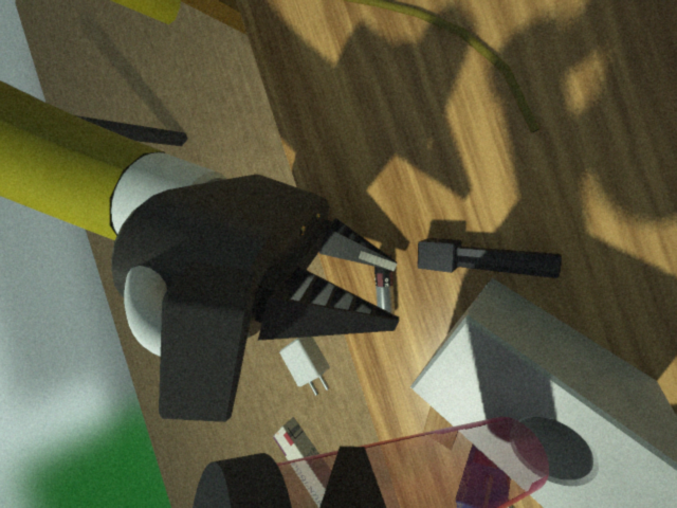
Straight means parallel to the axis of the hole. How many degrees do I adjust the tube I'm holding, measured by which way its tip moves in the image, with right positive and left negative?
-20.4°

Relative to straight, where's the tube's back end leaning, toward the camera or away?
It's leaning toward the camera.

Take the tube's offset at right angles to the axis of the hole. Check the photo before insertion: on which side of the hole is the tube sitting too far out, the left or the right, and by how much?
The left, 13.0 mm
